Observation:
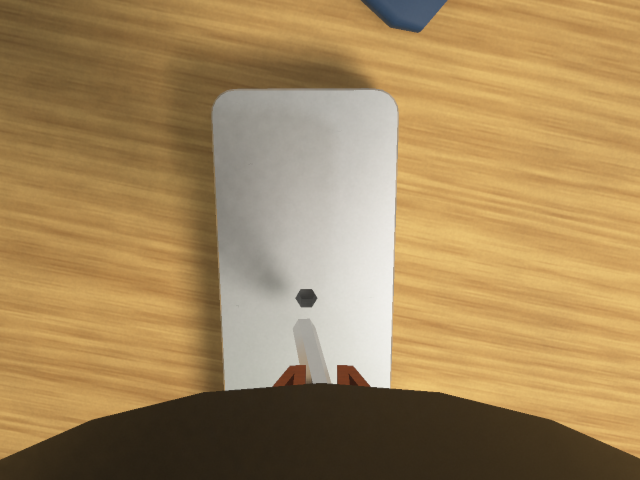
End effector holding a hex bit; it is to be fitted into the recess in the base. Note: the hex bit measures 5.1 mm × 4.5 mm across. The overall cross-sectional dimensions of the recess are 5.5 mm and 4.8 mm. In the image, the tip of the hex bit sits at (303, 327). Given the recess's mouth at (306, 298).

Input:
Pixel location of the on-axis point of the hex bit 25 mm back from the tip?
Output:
(316, 380)
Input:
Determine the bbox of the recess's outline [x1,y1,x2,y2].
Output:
[295, 288, 316, 307]
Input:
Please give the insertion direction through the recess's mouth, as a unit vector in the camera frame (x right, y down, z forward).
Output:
[0.00, -0.25, 0.97]
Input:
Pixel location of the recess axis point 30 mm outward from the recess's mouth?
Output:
(302, 349)
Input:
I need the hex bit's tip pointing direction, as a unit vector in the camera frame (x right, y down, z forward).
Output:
[-0.12, -0.26, 0.96]
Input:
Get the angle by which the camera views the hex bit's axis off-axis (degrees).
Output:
24 deg
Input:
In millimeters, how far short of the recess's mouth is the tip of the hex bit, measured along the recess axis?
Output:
13 mm
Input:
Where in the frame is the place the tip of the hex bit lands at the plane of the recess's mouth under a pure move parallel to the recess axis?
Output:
(305, 307)
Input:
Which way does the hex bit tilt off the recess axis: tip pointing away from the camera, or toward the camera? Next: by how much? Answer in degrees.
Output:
0 deg
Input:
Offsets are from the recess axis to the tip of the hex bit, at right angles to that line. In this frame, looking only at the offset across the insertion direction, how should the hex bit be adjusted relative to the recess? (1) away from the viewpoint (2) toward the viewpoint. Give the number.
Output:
2
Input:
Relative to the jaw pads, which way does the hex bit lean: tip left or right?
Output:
Left
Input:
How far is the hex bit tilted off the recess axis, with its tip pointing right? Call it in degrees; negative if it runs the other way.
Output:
-7
